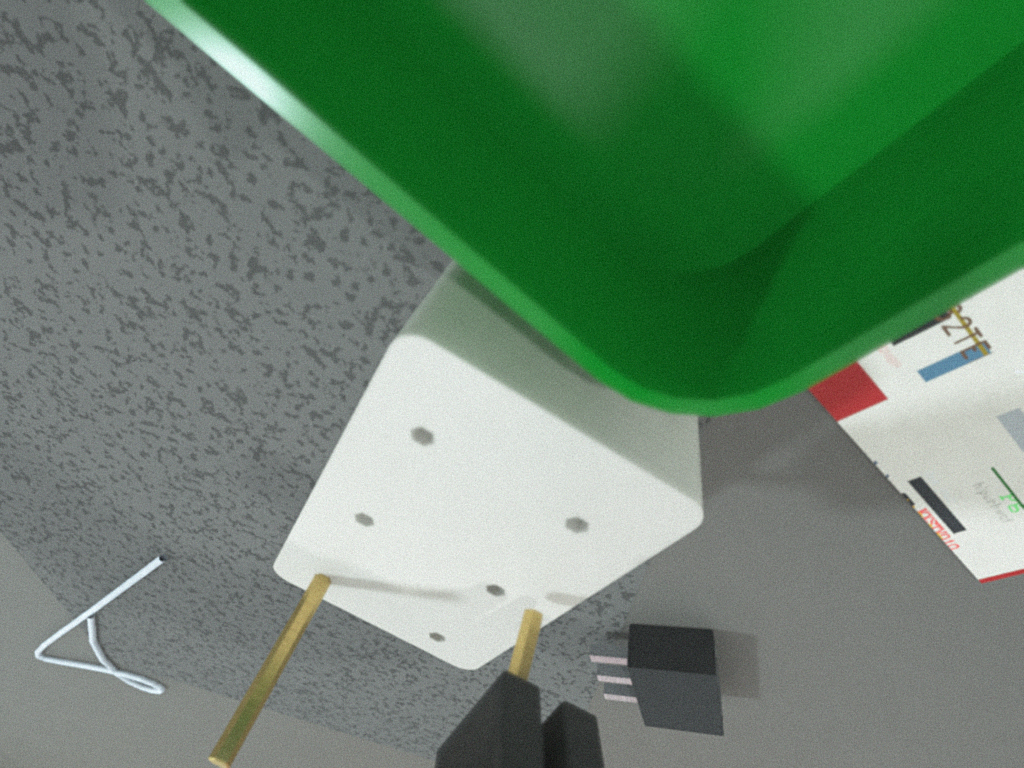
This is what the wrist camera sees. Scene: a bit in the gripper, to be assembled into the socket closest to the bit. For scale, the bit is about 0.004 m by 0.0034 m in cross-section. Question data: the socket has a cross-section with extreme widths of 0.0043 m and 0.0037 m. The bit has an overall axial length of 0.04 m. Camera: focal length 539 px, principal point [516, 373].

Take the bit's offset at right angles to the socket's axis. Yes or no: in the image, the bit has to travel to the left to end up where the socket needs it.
Yes
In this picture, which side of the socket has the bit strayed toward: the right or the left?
It has strayed toward the right.
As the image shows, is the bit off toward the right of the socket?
Yes
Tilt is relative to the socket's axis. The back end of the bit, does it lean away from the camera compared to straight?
Yes
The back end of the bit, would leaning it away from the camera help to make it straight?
No
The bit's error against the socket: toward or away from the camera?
Toward
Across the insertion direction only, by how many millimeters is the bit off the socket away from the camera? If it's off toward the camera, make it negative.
-2 mm
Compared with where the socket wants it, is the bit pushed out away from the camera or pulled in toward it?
Pulled in
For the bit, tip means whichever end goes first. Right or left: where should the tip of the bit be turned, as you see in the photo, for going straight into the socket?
left
